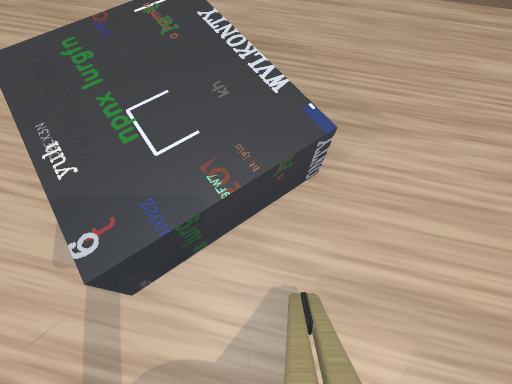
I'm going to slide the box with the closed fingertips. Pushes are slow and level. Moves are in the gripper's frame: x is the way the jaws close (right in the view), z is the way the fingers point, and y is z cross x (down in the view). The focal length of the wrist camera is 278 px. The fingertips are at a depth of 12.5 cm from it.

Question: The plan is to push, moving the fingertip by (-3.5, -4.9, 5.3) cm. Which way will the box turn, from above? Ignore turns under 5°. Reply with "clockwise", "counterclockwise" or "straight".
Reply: counterclockwise

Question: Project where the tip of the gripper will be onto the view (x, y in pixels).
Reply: (231, 159)

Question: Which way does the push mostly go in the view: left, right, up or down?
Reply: up

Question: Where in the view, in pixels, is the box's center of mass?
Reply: (162, 117)

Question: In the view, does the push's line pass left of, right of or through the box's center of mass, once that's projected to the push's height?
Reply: Right of it

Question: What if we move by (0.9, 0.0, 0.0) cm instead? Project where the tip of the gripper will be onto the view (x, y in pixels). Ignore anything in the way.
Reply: (323, 298)

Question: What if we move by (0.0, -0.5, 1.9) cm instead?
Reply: (297, 262)

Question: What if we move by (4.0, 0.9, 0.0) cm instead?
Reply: (387, 314)
